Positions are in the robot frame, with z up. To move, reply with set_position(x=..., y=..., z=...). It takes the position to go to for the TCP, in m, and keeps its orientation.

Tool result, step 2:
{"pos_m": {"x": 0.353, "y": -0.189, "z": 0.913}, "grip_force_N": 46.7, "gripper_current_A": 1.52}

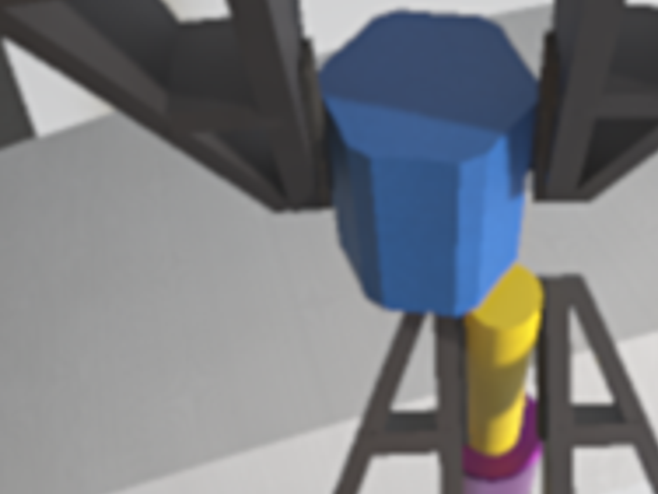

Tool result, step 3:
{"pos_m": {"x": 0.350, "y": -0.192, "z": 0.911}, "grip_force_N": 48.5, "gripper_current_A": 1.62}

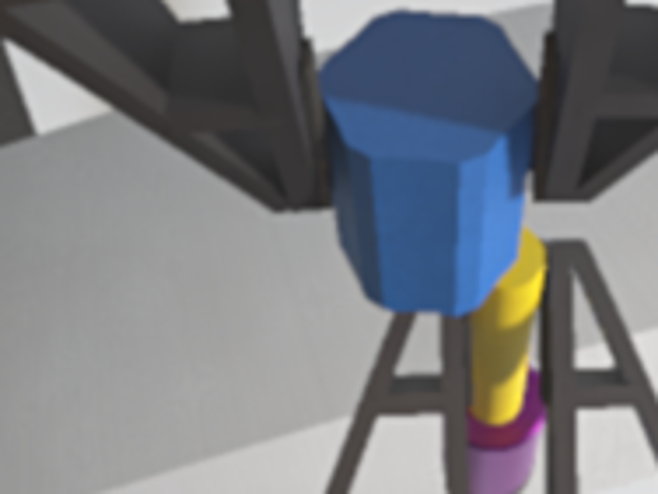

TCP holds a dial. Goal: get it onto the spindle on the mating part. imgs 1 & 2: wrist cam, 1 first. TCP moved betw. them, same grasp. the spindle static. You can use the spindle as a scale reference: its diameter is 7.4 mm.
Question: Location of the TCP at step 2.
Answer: {"x": 0.353, "y": -0.189, "z": 0.913}
